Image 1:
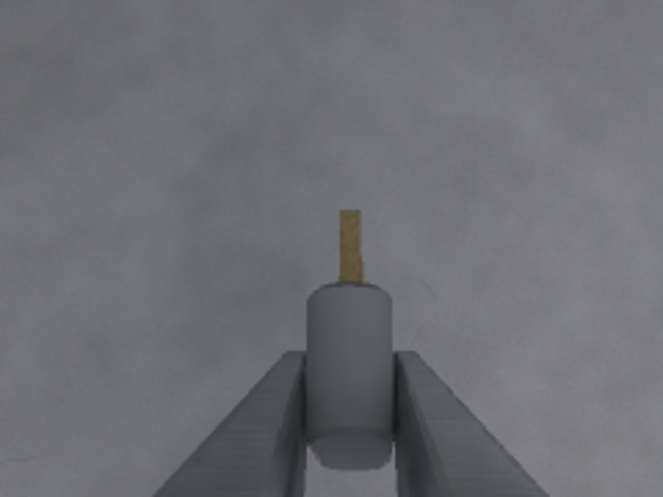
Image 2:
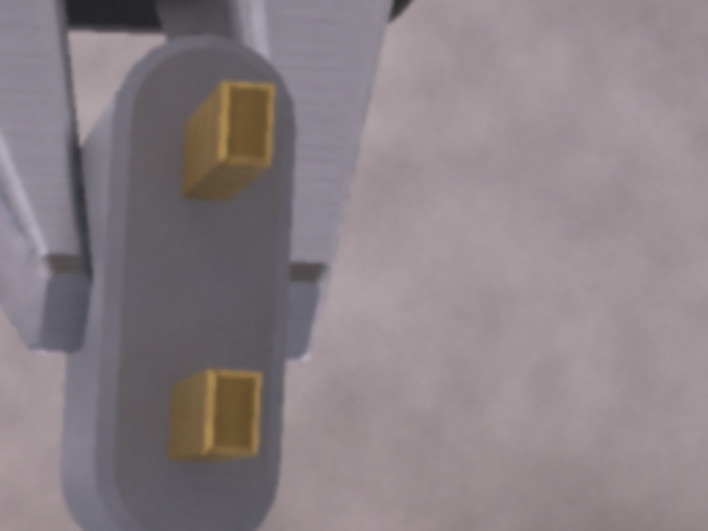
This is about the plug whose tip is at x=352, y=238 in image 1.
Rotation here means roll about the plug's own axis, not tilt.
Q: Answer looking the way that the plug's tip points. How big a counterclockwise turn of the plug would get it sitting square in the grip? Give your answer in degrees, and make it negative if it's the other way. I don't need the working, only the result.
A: -2
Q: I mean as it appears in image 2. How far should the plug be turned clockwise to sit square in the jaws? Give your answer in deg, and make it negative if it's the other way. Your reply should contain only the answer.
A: -2
